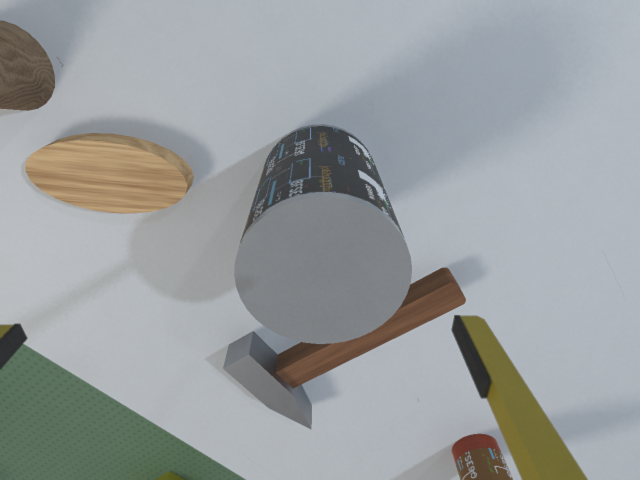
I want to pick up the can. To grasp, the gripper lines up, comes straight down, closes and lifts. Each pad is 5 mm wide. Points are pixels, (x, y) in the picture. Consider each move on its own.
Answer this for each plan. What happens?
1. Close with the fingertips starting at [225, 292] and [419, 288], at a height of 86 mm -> It slips out as the fingers close.
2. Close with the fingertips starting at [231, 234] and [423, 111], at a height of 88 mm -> It slips out as the fingers close.
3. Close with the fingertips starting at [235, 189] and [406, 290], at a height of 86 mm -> It's held firmly, and lifts cleanly.
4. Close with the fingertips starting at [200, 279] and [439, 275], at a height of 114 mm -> The fingers miss it, and close on air.
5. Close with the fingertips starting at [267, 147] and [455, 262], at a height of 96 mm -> It slips out as the fingers close.
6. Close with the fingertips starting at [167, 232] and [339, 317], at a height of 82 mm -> It slips out as the fingers close.
